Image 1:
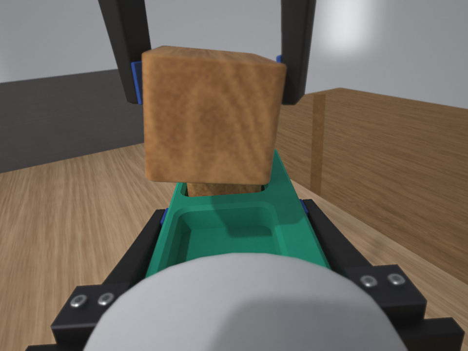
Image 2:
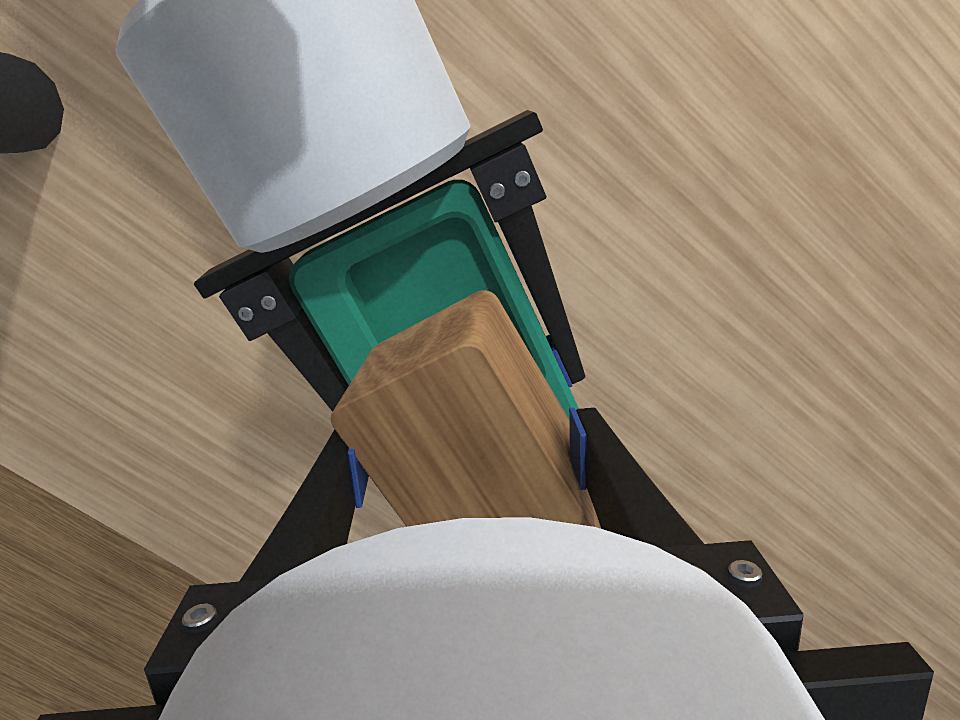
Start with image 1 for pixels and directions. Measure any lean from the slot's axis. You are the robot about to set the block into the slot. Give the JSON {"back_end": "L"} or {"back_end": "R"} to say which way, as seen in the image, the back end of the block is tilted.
{"back_end": "R"}
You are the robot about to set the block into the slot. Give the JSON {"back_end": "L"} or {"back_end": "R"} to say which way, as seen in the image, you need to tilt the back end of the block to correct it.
{"back_end": "L"}
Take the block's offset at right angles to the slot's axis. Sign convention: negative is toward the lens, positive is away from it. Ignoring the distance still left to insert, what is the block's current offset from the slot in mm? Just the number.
15
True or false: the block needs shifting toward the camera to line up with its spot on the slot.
True
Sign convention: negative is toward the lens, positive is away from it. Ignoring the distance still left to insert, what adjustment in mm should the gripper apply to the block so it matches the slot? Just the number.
-15
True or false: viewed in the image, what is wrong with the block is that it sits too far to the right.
False
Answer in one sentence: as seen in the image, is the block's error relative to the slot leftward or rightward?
Its error is leftward.
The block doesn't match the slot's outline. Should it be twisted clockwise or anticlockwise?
clockwise
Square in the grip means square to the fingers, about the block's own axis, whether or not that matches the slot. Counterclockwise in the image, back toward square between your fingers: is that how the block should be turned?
No
